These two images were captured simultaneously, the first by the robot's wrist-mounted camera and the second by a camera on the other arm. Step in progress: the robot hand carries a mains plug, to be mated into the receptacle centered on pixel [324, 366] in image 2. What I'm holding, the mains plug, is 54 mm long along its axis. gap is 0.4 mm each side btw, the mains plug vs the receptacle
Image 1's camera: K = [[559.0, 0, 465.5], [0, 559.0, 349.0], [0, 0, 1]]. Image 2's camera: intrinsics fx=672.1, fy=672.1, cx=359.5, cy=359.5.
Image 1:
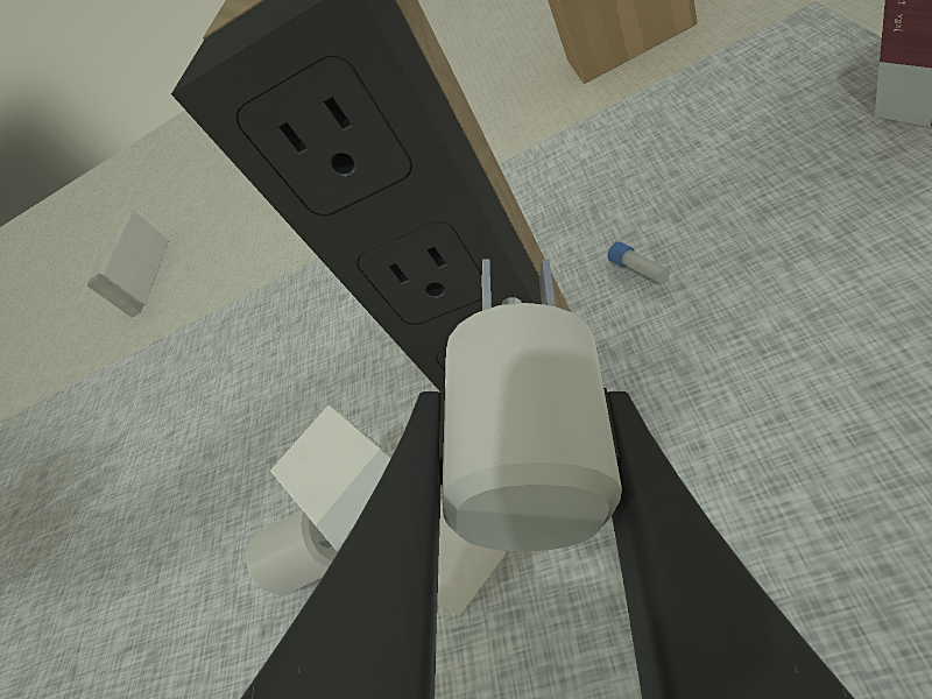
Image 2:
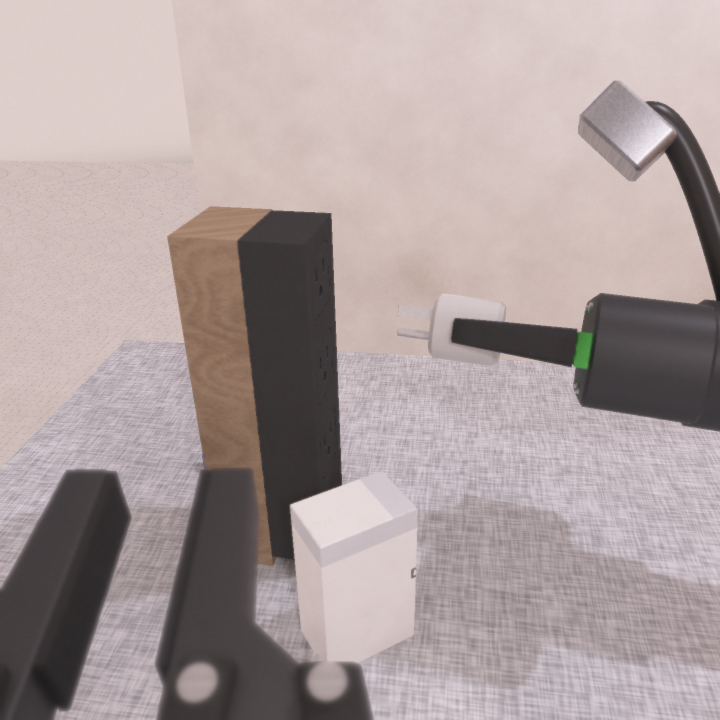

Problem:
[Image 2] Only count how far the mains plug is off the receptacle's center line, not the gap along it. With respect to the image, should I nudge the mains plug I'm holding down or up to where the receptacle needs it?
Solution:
down
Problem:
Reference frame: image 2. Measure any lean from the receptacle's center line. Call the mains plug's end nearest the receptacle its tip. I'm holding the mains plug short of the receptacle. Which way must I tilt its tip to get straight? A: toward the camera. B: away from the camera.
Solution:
A
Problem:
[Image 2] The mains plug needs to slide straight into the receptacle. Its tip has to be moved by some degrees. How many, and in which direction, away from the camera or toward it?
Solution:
3.8 degrees, toward the camera.
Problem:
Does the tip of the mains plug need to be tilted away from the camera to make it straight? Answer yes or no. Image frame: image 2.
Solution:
no
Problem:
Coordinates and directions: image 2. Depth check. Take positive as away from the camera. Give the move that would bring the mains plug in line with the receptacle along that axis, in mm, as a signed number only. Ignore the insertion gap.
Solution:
-19.2
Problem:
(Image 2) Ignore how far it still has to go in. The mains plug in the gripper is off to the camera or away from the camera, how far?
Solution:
Away from the camera, 19.2 mm.
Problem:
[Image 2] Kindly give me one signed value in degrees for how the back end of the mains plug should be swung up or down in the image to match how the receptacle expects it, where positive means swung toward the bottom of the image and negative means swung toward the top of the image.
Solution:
-3.4°
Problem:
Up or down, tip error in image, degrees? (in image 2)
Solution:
Up 3.4°
